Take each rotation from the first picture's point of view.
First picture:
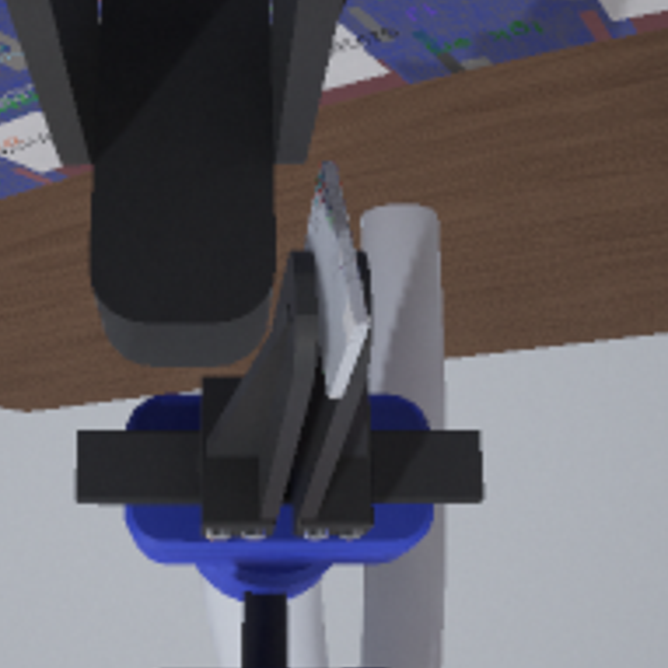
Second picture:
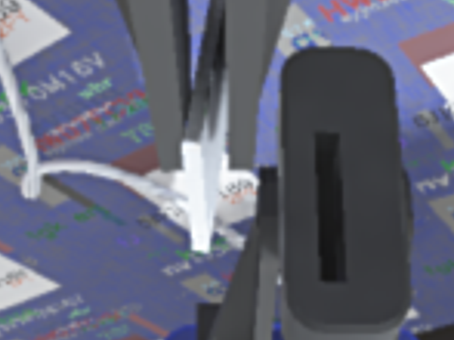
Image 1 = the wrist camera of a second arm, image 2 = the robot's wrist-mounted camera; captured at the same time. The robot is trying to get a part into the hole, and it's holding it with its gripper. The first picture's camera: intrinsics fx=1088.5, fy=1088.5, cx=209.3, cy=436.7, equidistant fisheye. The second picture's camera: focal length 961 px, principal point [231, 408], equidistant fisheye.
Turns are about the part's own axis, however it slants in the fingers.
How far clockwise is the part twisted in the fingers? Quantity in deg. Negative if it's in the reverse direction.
-8
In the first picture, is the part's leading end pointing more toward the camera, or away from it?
toward
